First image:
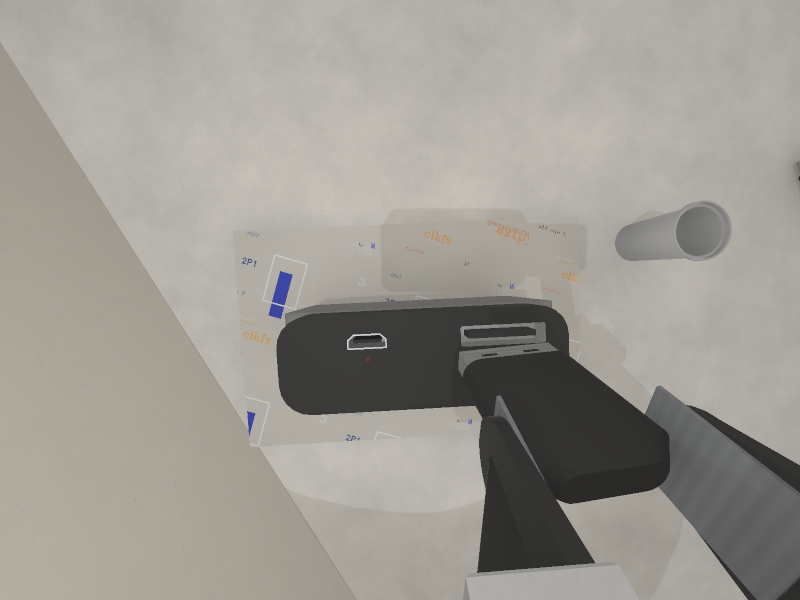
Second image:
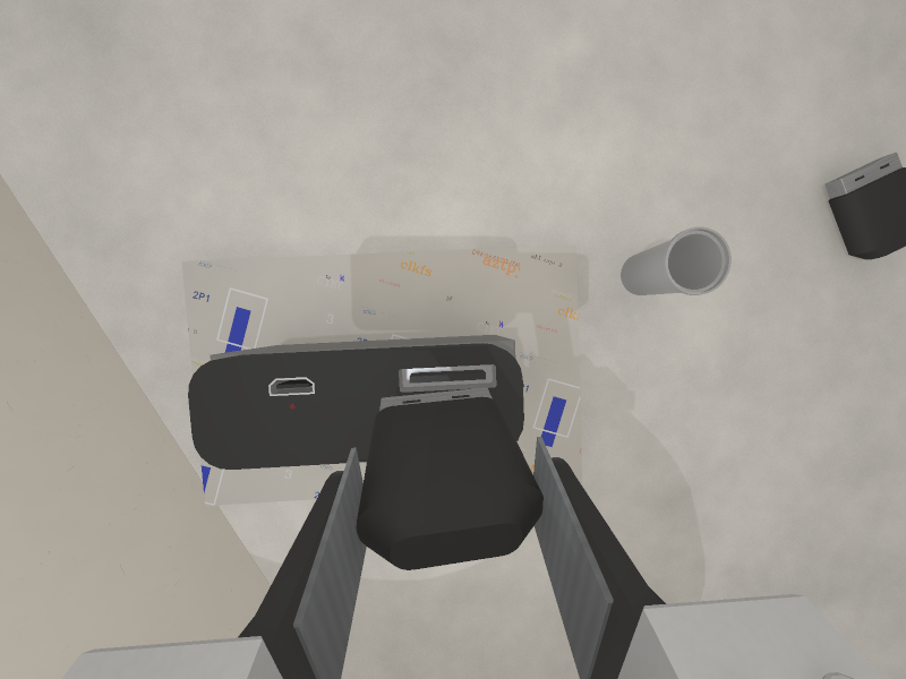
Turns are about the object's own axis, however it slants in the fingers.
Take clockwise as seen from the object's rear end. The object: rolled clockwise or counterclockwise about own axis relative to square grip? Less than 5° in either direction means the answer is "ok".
ok

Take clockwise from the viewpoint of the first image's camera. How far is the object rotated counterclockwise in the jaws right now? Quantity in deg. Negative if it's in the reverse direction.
0

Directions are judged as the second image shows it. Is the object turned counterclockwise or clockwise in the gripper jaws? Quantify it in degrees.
0°

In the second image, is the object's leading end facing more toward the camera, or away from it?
away
